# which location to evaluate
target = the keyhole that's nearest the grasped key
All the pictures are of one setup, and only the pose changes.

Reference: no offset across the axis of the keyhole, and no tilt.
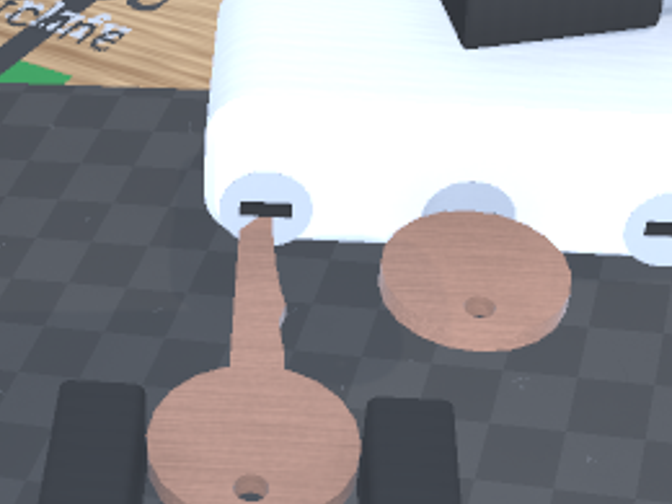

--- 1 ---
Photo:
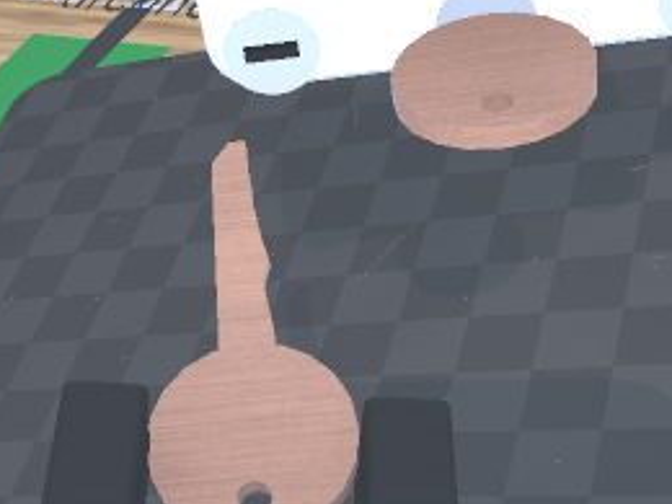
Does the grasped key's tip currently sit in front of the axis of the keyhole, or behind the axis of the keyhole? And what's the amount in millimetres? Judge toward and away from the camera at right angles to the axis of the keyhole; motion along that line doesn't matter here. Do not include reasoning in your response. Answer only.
6.9 mm behind
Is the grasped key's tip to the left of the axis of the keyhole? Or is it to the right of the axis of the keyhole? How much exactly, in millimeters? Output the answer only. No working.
3.5 mm left
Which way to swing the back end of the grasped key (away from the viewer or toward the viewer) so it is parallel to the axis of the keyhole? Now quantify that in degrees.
19° toward
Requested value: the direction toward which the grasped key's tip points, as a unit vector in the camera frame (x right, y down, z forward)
[-0.04, -0.90, 0.44]

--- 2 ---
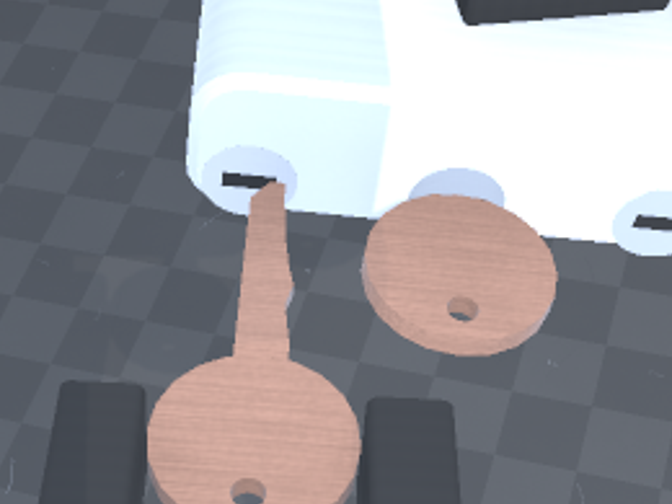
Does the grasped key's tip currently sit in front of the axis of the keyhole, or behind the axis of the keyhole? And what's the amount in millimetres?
0.4 mm behind
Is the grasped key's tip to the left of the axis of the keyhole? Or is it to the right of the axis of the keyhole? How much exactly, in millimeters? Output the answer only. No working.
3.8 mm right
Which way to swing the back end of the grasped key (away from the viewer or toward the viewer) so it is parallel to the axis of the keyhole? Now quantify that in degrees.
0°
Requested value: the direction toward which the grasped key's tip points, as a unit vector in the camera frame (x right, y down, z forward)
[0.09, -0.80, 0.59]

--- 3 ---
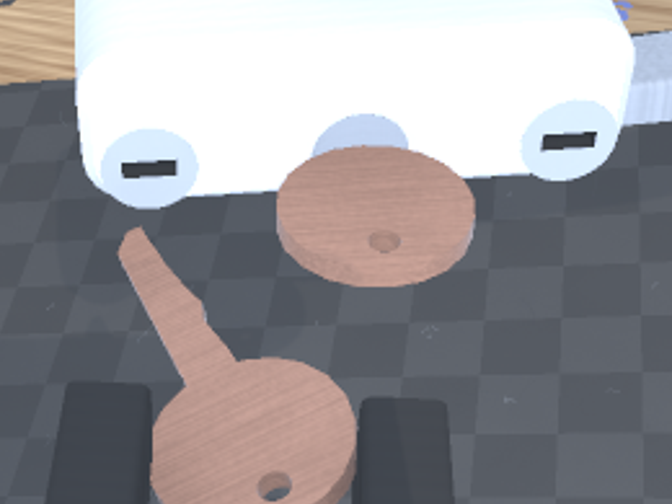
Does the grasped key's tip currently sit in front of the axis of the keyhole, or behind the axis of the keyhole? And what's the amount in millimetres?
9.5 mm behind
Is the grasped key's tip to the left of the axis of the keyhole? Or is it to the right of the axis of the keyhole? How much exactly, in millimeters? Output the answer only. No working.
2.4 mm left
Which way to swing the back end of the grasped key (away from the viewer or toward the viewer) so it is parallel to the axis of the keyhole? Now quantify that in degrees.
0°
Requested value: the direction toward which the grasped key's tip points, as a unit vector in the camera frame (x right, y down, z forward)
[-0.36, -0.66, 0.66]

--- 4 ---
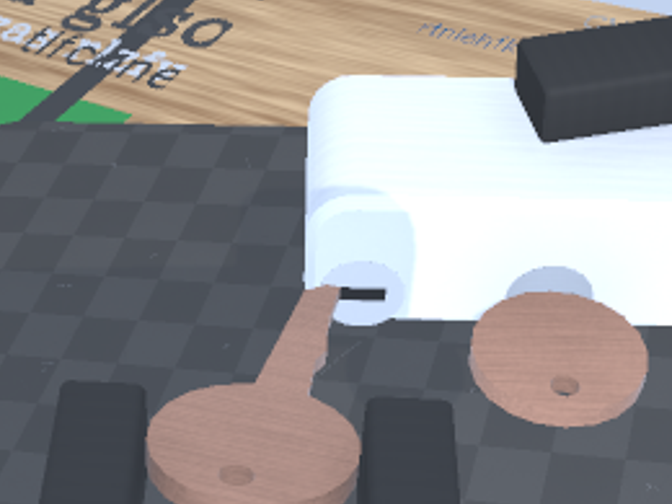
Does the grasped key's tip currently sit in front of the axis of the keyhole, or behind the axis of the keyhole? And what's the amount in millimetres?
10.5 mm in front
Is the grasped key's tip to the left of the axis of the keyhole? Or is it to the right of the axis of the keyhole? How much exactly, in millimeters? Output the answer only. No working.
4.1 mm left
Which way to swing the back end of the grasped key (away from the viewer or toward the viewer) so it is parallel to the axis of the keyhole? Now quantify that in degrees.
15° away
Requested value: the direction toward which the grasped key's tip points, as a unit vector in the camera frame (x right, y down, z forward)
[0.28, -0.50, 0.82]

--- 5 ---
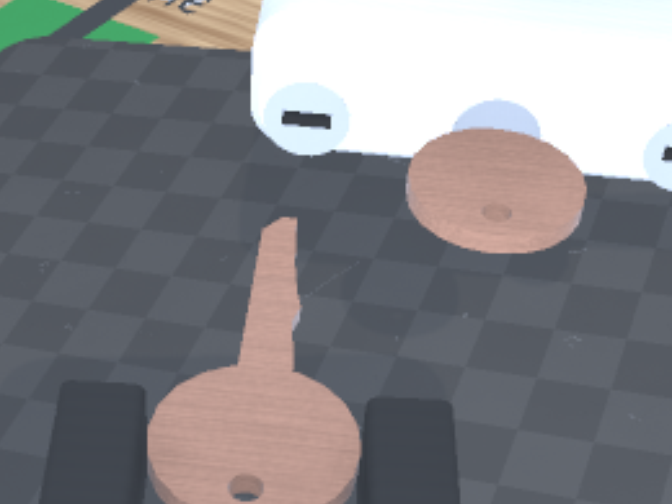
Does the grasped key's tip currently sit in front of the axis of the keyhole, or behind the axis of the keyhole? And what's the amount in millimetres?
0.1 mm behind
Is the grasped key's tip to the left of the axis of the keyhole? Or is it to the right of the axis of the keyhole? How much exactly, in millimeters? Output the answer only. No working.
0.0 mm
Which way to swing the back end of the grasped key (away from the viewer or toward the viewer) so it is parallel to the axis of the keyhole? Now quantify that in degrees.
0°
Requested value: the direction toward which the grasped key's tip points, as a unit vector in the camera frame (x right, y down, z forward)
[0.13, -0.70, 0.70]

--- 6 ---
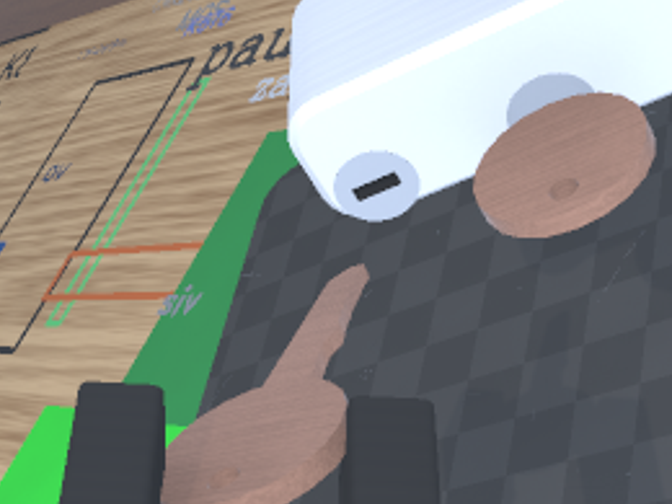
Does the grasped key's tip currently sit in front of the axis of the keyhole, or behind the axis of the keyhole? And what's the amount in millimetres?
3.2 mm in front
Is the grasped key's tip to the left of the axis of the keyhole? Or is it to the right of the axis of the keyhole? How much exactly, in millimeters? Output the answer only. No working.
2.7 mm left
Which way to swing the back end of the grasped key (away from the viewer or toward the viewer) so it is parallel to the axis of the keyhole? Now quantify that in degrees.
10° away
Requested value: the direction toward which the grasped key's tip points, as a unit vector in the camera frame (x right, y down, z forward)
[0.37, -0.56, 0.75]

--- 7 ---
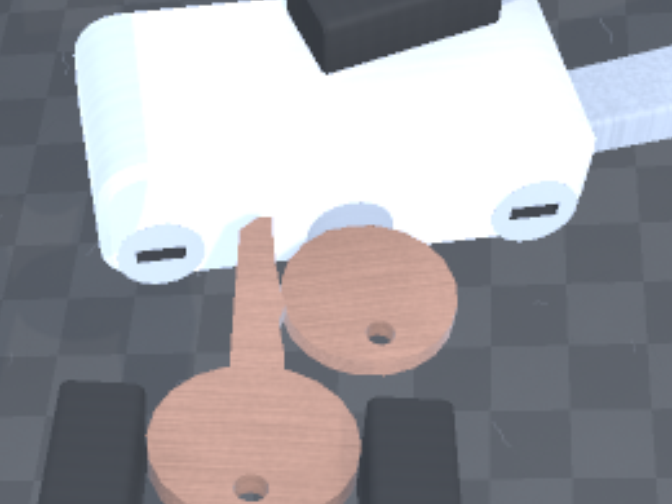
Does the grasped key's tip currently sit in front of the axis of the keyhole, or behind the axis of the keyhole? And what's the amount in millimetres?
9.3 mm in front
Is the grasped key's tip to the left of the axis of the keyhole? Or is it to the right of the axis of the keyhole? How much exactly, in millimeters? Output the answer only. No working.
14.8 mm right
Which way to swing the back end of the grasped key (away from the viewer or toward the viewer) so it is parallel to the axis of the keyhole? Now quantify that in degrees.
12° away
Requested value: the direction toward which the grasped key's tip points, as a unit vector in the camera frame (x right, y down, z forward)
[0.05, -0.71, 0.71]
